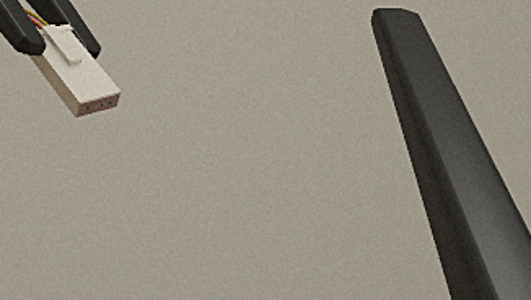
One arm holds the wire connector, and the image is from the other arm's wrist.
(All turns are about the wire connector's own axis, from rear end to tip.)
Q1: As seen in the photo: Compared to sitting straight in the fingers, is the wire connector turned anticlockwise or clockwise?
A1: anticlockwise
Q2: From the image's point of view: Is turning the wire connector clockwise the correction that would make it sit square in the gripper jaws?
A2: yes
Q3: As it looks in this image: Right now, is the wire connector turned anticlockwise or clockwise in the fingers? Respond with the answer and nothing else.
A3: anticlockwise
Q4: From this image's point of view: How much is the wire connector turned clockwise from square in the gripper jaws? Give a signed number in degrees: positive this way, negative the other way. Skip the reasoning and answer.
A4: -20
